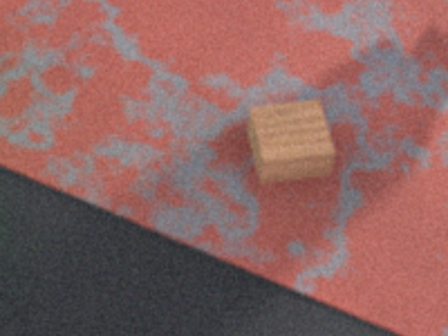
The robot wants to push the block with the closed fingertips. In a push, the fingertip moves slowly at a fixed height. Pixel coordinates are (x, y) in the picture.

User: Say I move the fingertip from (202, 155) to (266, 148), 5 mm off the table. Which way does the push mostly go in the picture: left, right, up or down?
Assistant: right

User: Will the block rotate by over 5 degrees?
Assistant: No
